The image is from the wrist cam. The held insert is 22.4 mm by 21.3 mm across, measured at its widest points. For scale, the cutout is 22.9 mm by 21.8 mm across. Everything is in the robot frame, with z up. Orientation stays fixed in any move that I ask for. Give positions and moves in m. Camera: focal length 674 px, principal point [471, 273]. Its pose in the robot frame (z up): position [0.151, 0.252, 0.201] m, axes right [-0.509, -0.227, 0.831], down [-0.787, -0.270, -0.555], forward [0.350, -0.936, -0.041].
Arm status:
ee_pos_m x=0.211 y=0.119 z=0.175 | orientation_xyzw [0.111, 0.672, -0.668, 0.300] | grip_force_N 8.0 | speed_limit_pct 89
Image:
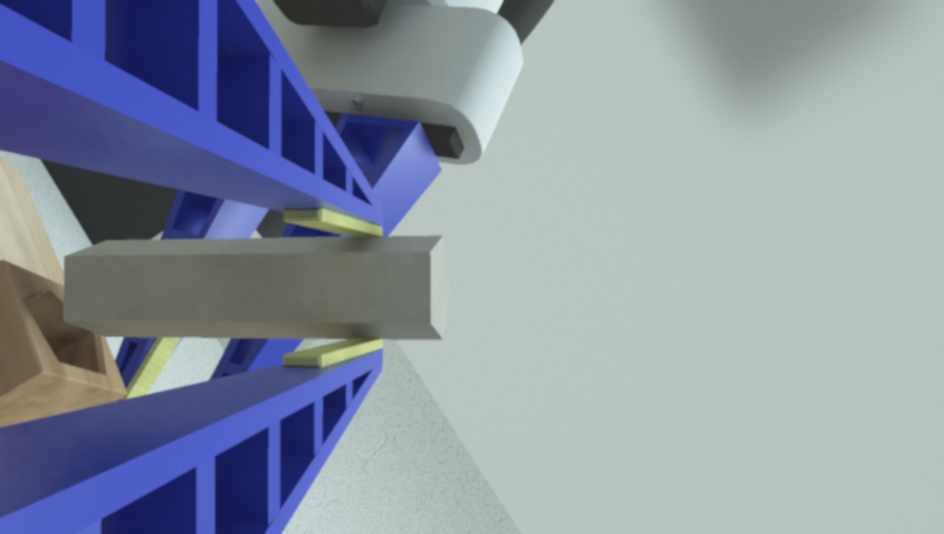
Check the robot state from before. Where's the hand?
x=0.211 y=0.119 z=0.175
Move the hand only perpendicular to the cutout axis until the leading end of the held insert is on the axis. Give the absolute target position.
x=0.207 y=0.116 z=0.175
